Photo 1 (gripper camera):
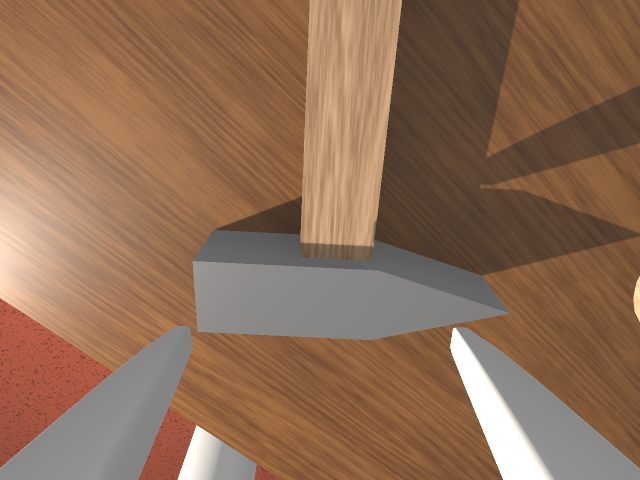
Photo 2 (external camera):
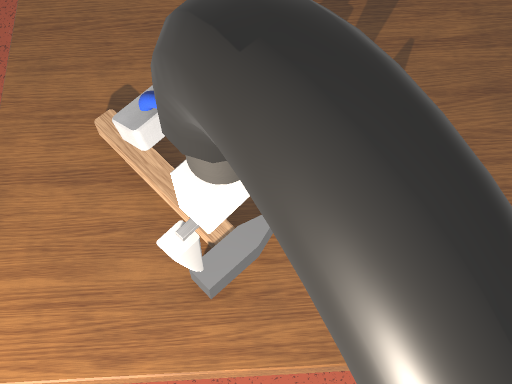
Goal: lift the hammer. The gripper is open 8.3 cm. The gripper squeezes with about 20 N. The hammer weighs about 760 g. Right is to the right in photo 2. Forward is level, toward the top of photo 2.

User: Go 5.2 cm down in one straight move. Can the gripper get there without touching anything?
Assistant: No
